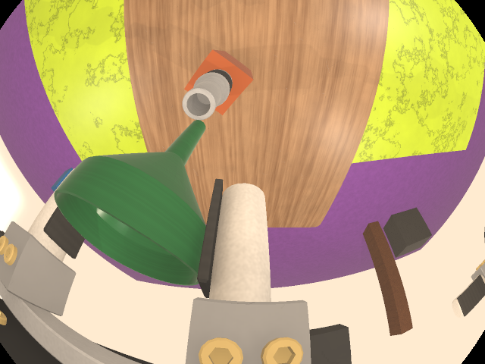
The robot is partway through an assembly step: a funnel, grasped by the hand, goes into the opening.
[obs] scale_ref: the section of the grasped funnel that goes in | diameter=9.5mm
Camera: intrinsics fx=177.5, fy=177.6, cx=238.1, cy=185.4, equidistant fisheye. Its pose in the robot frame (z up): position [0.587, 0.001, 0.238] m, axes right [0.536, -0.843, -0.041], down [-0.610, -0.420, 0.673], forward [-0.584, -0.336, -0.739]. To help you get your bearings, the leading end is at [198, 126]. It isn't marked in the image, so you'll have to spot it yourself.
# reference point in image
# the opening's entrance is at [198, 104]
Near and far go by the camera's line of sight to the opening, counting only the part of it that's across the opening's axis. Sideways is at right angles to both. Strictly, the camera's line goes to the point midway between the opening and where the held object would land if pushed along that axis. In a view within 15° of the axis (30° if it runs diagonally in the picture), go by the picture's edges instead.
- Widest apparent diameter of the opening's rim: 24 px
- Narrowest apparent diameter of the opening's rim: 22 px
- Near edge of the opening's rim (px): [205, 95]
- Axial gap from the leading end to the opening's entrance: 2.4 mm
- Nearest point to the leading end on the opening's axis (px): [197, 106]
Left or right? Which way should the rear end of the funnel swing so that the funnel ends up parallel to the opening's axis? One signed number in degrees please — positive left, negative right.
-4
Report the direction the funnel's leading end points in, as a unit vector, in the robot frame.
[0.09, -0.08, -0.99]
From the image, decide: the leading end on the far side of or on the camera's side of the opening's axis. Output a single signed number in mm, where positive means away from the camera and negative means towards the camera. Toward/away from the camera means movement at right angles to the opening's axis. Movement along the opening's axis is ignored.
8.7
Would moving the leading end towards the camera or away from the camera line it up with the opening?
Towards
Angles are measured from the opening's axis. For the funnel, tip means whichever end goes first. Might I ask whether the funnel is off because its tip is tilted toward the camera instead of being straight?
Yes
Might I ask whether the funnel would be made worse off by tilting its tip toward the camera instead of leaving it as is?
Yes
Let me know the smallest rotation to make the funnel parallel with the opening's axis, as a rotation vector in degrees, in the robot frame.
[4, 5, 0]
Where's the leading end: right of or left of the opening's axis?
Right
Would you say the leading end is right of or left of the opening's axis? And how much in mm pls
Right, 6.3 mm
